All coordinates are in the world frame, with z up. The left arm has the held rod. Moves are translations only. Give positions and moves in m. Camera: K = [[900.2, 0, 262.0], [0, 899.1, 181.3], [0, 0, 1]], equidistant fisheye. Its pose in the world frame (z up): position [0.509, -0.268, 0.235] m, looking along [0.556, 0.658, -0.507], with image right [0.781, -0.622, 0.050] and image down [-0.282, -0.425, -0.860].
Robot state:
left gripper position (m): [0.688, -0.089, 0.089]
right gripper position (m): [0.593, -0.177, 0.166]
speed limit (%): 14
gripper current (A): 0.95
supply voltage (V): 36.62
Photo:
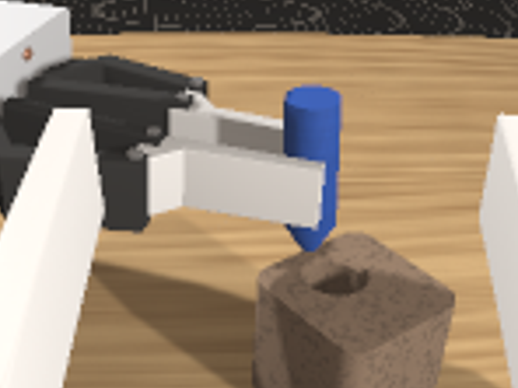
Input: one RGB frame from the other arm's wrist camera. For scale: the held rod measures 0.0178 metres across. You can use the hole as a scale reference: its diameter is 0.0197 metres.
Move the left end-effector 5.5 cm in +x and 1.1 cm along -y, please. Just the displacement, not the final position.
[0.055, -0.011, 0.000]
